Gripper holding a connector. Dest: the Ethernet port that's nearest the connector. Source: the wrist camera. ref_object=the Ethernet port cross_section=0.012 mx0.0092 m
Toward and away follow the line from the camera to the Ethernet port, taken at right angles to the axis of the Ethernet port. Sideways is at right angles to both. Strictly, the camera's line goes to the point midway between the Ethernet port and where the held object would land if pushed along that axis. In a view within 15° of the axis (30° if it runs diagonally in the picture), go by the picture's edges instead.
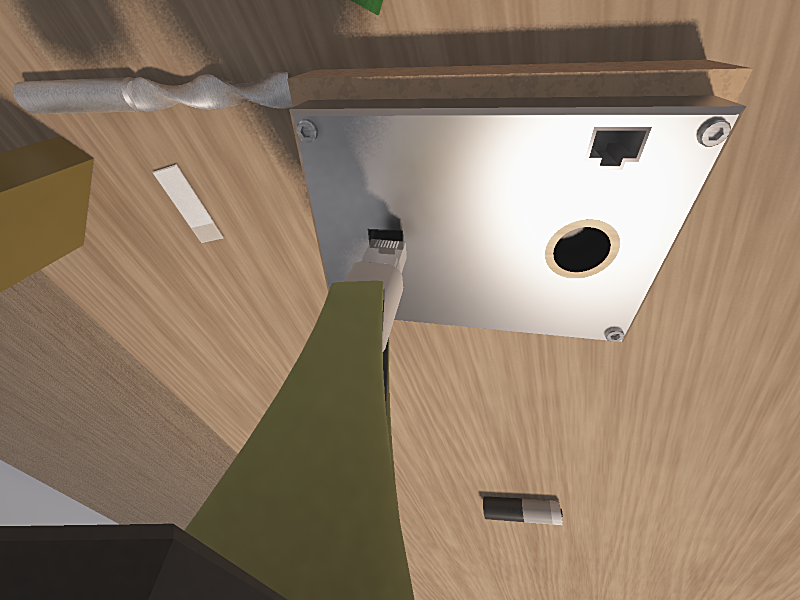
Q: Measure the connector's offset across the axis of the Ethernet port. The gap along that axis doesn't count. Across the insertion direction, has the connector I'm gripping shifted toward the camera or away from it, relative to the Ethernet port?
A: It has shifted toward the camera.
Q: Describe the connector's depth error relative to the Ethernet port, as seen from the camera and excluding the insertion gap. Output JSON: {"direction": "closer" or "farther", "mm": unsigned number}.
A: {"direction": "closer", "mm": 2.6}
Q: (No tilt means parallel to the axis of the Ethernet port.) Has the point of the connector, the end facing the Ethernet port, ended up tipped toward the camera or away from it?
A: Toward the camera
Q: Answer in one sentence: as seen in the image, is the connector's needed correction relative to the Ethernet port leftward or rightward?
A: Its needed correction is leftward.
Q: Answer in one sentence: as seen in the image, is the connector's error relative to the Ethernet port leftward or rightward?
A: Its error is rightward.
